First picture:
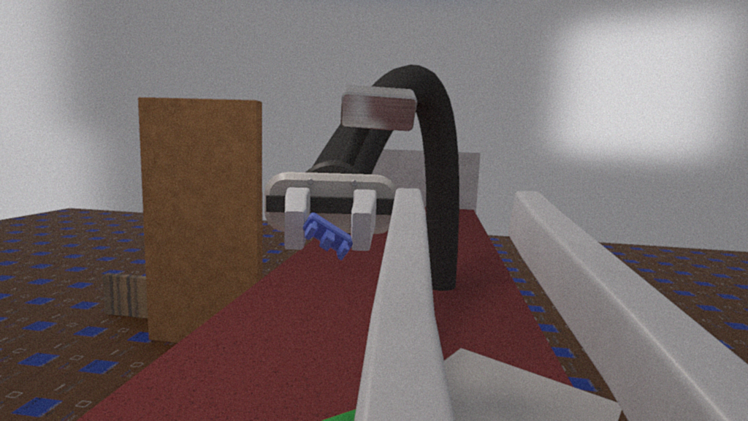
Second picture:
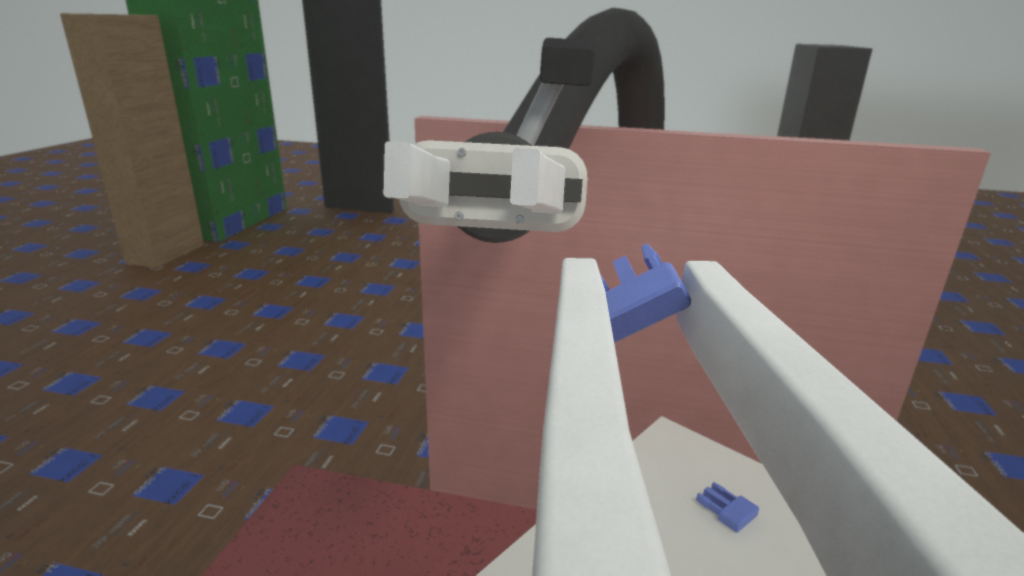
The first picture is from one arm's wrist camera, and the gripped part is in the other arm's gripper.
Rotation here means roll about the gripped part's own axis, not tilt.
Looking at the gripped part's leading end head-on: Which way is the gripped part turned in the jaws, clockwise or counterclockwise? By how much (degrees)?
32 deg clockwise

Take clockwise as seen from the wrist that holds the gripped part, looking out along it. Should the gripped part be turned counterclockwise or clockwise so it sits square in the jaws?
Clockwise

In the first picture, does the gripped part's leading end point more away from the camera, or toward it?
Toward

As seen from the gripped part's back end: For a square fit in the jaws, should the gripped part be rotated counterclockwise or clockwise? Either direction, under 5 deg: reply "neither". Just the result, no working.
Clockwise

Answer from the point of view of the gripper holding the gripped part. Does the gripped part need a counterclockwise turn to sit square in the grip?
No
